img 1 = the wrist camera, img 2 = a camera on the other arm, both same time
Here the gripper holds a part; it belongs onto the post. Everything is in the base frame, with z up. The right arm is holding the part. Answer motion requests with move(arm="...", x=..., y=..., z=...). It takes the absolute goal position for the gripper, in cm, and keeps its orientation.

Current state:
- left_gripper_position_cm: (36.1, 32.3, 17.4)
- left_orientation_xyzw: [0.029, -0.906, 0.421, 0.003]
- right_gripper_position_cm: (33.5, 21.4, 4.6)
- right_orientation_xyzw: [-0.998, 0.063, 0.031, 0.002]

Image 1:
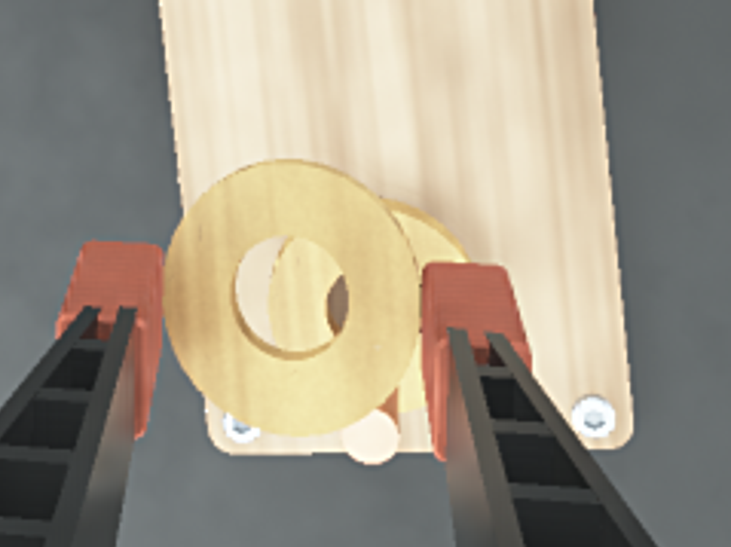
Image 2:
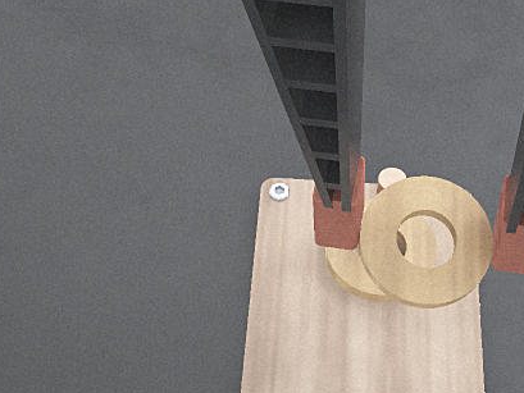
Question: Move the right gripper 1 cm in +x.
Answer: move(arm="right", x=34.5, y=21.4, z=4.6)
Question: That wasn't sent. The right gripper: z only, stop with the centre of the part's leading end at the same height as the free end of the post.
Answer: move(arm="right", x=33.5, y=21.4, z=4.2)
